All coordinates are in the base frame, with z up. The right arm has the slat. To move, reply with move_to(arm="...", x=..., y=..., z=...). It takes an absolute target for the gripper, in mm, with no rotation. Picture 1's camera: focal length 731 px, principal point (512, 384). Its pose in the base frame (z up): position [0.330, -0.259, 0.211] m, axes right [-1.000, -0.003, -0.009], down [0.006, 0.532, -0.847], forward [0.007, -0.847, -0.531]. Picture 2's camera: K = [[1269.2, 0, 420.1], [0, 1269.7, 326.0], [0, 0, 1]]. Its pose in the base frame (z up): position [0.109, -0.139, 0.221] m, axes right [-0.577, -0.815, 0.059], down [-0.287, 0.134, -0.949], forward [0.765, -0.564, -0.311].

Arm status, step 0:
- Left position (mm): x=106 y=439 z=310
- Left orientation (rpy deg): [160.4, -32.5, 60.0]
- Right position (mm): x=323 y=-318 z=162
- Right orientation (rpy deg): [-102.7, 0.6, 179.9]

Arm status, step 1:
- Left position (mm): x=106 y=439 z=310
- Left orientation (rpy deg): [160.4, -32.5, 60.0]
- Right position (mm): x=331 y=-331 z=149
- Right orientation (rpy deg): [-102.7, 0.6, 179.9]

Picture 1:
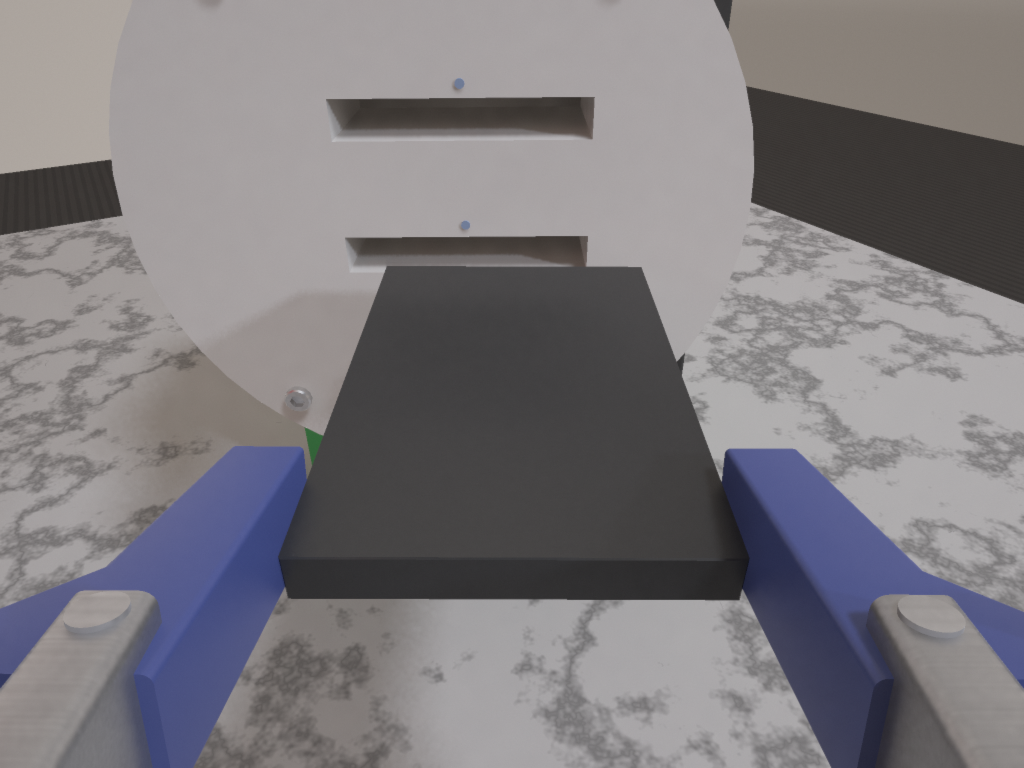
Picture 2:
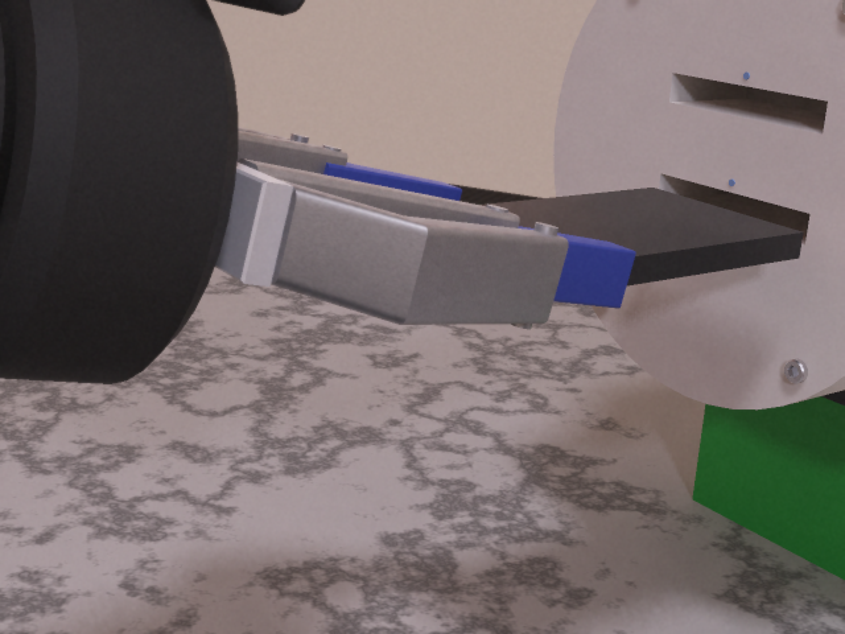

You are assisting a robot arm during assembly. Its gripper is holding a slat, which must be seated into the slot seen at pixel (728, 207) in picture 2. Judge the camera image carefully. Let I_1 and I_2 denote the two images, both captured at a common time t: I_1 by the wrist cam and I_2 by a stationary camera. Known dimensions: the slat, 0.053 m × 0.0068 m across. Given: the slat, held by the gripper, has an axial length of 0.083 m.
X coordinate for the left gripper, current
106 mm
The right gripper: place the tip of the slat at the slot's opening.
move_to(arm="right", x=342, y=-346, z=149)
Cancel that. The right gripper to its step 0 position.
move_to(arm="right", x=323, y=-318, z=162)
